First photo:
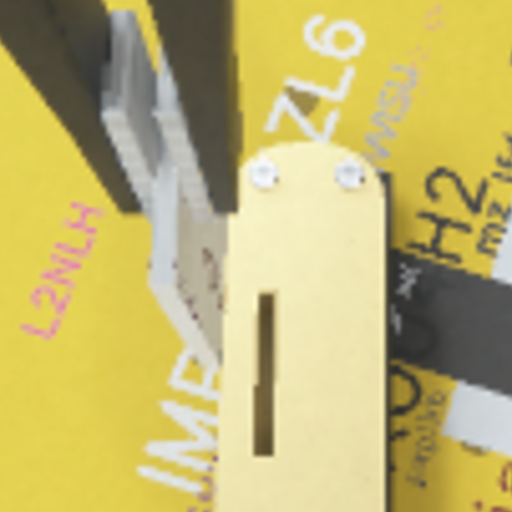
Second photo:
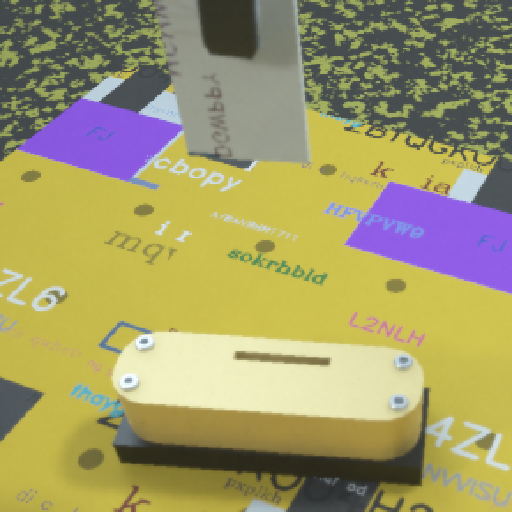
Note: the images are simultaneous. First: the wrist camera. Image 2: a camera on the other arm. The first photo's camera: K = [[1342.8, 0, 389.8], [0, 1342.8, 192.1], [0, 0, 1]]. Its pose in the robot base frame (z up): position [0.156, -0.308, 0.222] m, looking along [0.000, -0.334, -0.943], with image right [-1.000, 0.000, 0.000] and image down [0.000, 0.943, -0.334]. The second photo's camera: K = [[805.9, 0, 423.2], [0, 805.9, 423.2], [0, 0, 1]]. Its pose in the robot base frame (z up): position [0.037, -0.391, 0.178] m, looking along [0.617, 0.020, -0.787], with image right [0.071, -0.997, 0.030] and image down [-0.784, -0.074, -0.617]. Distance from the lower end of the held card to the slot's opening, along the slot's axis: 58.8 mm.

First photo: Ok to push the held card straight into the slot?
Yes. It's lined up and straight, so guide it straight in.

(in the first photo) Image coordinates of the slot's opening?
x=265, y=372

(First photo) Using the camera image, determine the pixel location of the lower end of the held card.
x=217, y=258

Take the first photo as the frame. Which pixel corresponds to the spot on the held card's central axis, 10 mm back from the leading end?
x=204, y=229

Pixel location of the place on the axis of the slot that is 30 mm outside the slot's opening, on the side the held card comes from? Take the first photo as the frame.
x=244, y=323

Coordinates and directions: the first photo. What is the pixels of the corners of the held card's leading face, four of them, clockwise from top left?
x=212, y=154, x=231, y=154, x=222, y=368, x=202, y=368

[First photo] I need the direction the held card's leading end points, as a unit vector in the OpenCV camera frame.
[0.01, 0.33, 0.94]

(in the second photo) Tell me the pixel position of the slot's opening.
x=282, y=358

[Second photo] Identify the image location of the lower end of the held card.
x=249, y=157

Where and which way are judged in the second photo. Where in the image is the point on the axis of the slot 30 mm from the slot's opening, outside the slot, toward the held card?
x=267, y=268

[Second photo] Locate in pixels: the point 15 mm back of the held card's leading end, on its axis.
x=238, y=86

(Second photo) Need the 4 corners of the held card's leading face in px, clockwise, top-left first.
x=191, y=150, x=310, y=158, x=308, y=164, x=188, y=156

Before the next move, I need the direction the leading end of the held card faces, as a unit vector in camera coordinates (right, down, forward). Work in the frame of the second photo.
[-0.03, 0.62, 0.78]

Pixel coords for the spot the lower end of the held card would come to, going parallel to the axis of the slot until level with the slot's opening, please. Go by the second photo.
x=281, y=358

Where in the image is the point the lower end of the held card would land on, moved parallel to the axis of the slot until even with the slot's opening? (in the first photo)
x=265, y=372
